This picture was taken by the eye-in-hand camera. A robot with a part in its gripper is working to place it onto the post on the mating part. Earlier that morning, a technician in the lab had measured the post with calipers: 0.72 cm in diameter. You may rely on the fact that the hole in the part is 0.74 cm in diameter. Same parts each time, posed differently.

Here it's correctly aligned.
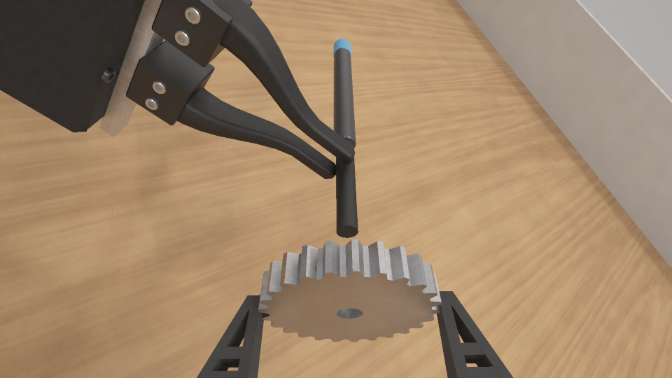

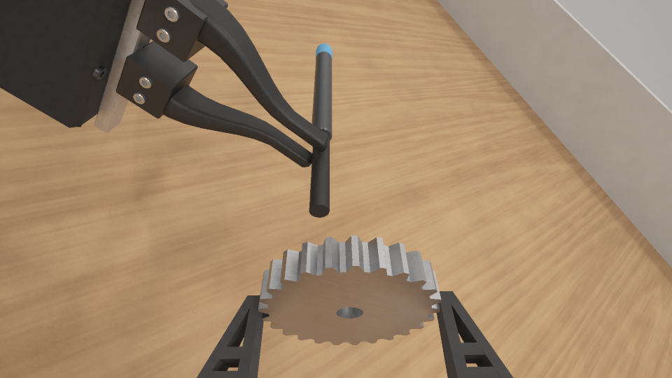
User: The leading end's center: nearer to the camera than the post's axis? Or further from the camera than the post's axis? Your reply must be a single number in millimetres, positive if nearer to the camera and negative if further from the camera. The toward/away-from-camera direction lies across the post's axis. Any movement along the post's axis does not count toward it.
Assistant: 1
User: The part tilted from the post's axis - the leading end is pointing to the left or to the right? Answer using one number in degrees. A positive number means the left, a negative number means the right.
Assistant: 0
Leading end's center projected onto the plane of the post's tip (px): (345, 209)
